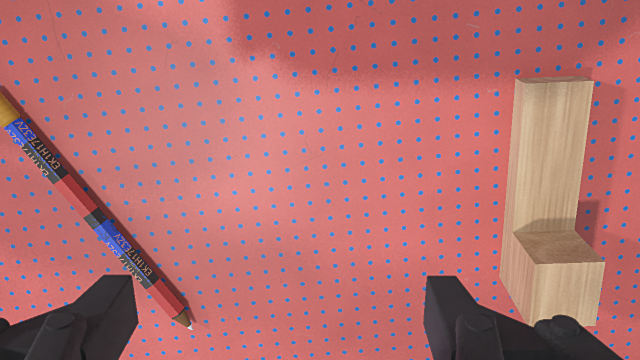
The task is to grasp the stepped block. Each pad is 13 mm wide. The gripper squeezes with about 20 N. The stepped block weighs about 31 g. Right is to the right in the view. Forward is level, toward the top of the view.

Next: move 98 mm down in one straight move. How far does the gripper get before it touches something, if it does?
All the way
